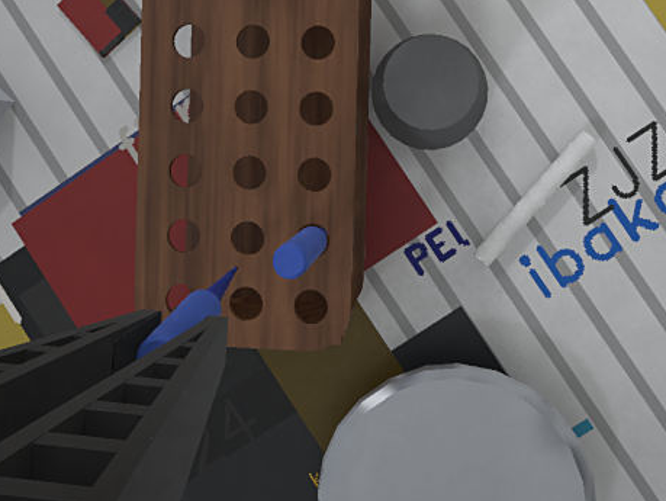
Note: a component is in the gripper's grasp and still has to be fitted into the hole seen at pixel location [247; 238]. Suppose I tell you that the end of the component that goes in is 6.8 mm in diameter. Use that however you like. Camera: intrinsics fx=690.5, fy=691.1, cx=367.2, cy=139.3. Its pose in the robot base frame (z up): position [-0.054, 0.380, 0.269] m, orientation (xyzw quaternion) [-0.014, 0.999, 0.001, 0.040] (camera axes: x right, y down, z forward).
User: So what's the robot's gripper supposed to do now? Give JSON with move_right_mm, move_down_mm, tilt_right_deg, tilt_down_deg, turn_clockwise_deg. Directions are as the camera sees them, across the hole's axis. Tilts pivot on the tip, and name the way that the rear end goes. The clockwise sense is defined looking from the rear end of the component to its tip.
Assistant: {"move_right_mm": 3.6, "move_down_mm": -10.3, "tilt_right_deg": -6, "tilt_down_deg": -1, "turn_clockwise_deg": 0}
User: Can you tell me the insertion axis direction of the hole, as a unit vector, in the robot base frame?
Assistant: [0.00, 0.00, -1.00]
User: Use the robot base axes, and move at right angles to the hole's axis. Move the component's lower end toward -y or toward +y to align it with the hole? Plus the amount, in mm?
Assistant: 10.4 mm -y
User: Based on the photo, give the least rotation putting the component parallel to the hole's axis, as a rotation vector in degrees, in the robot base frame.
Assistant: [1, 6, 0]
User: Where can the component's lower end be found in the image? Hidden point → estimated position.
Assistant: [235, 268]
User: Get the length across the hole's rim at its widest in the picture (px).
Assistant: 34
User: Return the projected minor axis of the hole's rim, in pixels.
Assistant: 33
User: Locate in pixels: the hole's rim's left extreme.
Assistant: [230, 238]
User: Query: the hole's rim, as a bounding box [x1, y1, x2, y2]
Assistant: [230, 221, 264, 255]
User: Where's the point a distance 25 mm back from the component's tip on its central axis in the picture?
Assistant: [222, 284]
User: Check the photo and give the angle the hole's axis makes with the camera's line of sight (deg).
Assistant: 16
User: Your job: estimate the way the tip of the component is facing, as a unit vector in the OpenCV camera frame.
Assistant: [-0.02, -0.02, 1.00]
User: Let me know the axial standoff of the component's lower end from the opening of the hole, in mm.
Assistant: 2.4
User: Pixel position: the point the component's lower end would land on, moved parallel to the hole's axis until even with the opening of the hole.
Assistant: [237, 266]
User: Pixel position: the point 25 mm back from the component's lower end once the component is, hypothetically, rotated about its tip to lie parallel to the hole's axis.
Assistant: [214, 282]
